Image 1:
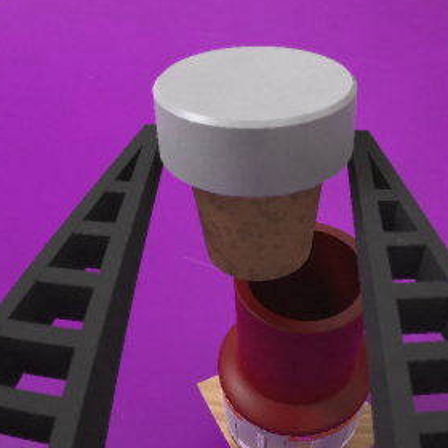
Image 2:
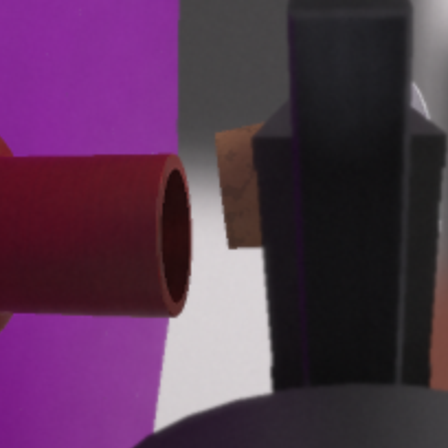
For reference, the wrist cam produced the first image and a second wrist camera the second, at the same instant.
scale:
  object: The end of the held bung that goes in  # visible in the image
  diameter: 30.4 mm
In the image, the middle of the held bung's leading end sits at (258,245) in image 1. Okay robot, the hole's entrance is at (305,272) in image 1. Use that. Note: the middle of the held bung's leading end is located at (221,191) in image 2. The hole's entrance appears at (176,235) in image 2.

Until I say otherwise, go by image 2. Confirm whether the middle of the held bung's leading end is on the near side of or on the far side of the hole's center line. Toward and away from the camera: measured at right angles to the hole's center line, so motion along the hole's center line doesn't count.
near side
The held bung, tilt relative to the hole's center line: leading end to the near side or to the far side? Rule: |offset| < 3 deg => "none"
near side
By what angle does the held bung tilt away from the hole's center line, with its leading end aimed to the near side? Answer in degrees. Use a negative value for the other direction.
8
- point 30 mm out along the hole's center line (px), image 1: (312,190)
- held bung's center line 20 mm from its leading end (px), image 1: (256,177)
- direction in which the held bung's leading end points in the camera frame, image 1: [-0.01, 0.90, 0.43]
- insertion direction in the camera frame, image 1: [-0.04, 0.82, 0.58]
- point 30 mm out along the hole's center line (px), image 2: (304,234)
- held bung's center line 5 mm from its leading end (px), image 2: (243,188)
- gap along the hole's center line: 11.9 mm
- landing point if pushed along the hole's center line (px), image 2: (169,191)
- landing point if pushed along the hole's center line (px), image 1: (258,274)
